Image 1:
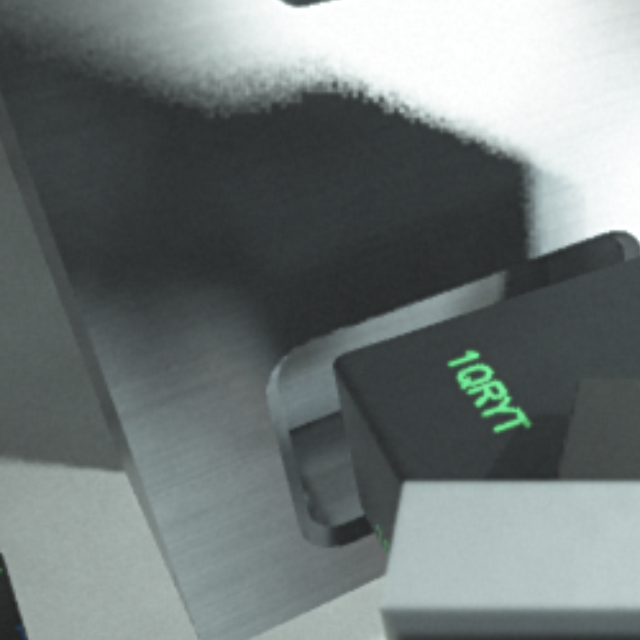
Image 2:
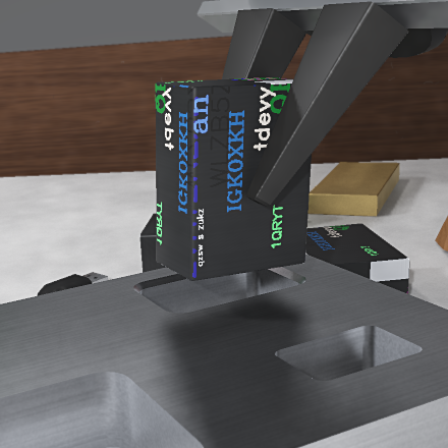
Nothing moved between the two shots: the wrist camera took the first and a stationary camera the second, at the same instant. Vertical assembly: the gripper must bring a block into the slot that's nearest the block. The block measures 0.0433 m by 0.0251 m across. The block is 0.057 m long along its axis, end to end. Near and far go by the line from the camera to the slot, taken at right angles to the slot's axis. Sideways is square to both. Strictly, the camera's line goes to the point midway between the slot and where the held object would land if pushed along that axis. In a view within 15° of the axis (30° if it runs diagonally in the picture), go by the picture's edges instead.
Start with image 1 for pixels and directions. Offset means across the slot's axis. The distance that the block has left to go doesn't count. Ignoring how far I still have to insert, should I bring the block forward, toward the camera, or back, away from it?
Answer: I should bring it back.
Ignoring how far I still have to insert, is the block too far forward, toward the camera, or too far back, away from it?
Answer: It's too far forward.
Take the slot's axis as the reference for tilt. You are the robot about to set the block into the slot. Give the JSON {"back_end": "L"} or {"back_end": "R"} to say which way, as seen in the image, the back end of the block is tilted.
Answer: {"back_end": "L"}
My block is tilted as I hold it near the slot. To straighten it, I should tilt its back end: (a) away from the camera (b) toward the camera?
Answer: a
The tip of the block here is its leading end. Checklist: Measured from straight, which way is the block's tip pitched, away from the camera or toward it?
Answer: The tip is pitched 2° away from the camera.
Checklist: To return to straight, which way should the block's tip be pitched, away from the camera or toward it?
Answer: The tip should be pitched 2° toward the camera.
